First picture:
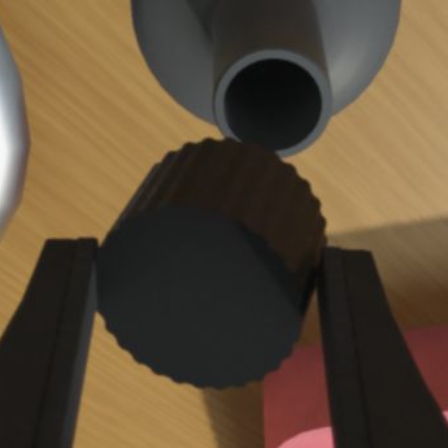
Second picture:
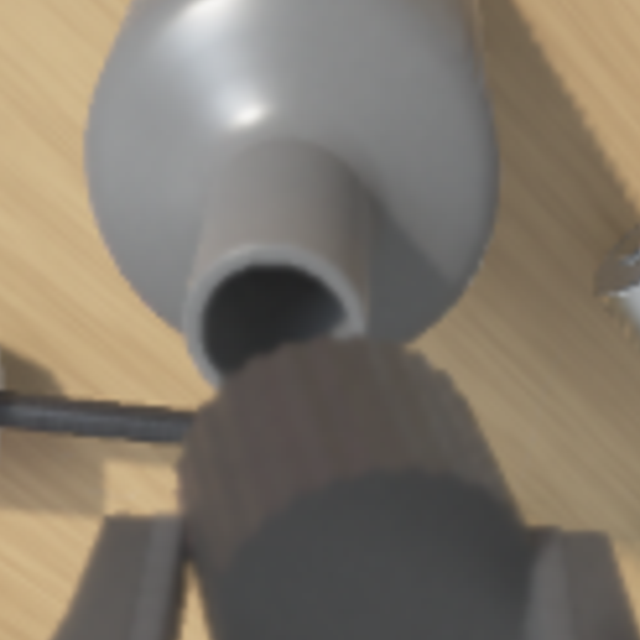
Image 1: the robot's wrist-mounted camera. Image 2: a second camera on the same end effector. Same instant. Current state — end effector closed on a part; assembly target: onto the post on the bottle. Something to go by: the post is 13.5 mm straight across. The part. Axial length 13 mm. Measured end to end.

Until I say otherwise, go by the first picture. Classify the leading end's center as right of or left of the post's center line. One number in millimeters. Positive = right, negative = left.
-4.7

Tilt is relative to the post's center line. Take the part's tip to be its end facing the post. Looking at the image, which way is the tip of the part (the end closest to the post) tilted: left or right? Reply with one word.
right

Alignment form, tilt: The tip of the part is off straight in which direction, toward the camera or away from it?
The tip is off straight by 4° away from the camera.

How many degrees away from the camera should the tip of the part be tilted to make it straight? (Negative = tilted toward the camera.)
-4°

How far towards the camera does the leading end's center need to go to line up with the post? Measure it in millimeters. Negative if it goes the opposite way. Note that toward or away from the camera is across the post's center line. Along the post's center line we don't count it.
1.8

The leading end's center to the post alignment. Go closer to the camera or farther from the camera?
Closer
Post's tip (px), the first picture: [272, 106]
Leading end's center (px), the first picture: [231, 229]
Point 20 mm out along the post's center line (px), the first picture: [279, 203]
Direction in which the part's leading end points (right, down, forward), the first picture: [0.22, -0.62, 0.75]
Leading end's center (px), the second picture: [329, 472]
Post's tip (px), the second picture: [275, 334]
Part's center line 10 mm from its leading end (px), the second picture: [366, 576]
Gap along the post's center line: 21.5 mm
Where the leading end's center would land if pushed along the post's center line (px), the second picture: [338, 309]
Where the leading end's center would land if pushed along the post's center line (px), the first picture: [231, 122]
